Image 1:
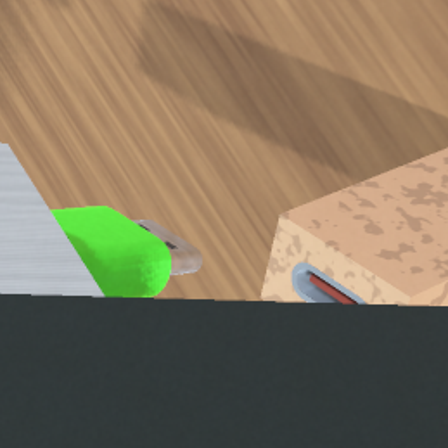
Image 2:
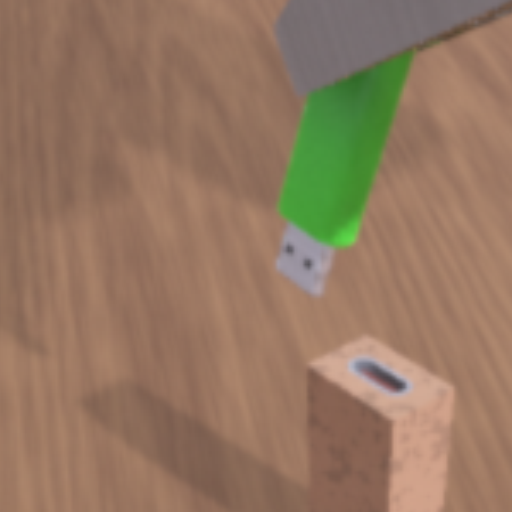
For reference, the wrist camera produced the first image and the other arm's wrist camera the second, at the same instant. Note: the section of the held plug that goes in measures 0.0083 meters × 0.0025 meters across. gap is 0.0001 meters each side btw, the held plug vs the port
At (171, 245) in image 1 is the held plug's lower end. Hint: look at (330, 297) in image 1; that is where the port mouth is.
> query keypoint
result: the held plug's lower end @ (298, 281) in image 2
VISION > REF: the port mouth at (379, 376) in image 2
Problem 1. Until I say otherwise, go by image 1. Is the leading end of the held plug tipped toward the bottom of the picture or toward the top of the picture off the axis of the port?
Down
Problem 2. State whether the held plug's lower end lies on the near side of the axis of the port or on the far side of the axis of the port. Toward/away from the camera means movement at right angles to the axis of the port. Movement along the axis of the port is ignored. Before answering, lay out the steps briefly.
Image 1: leading end at (171, 245), port at (330, 297)
Image 2: leading end at (298, 281), port at (379, 376)
Let g be the gap along the axis, d the offset away from image 1's camera, and s the offset downward in image 1
s ≈ -10.6 mm
In image 1 it looks 11.5 mm out along the axis: 0.73 g + 0.69 d + 0.04 s = 11.5
In image 2 it looks -10.5 mm across the axis (right is positive): -1.0 d + 0.01 s = -10.5
Solving: g = 6.5 mm, d = 10.4 mm
Answer: Far side
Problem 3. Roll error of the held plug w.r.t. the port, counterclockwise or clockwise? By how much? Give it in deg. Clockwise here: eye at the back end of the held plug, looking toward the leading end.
Clockwise, 1°
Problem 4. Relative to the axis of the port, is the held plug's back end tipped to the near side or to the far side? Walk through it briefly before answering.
If it were straight, the held plug would be seen about 52° from end-on
It's seen about 36° from end-on
Its back end leans 52 - 36 = 16° to the near side, so its leading end points to the far side
Answer: Near side
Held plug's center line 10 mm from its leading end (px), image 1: (107, 253)
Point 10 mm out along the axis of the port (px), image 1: (253, 331)
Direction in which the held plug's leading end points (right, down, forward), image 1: [0.72, -0.13, 0.68]
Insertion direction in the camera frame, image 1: [0.83, -0.33, 0.46]
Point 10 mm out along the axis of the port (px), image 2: (382, 301)
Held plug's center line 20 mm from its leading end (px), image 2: (347, 115)
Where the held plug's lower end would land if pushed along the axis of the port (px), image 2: (299, 328)
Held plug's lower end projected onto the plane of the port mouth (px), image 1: (219, 226)
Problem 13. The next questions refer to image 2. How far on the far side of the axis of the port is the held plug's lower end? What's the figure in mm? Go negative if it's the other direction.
10.9
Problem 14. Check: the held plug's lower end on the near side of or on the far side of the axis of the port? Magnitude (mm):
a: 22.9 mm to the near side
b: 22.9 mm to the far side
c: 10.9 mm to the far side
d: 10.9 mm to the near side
c
